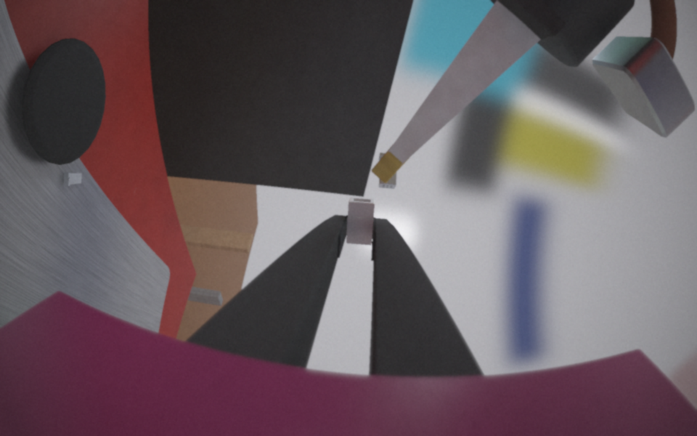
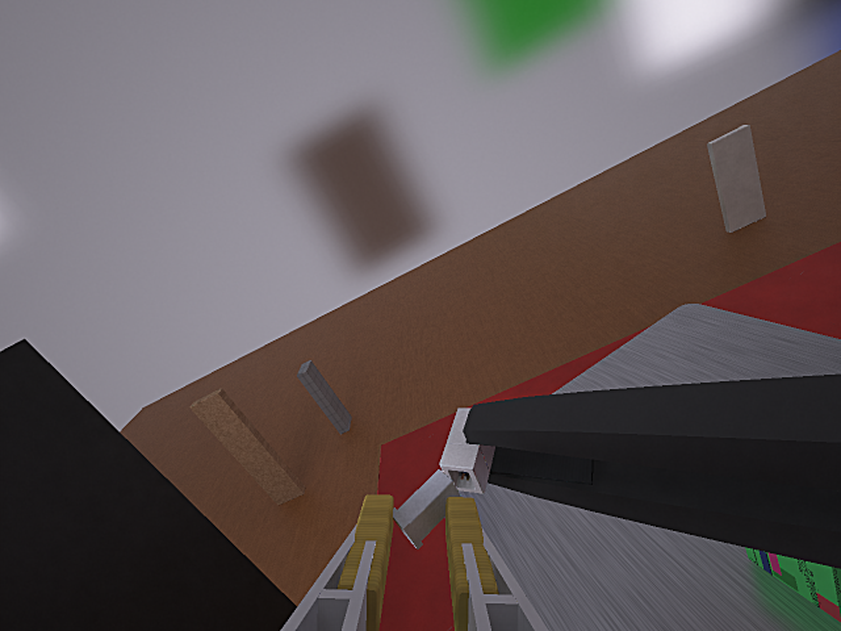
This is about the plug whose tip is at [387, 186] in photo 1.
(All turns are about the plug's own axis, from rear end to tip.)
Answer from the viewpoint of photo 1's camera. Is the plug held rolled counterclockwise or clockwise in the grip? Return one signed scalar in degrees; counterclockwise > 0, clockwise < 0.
-32
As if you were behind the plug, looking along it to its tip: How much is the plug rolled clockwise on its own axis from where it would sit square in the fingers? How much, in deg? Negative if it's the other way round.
-32
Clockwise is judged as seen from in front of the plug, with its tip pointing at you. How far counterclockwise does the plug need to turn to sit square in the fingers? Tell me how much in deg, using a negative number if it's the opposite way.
32
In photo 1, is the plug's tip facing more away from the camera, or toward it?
Toward
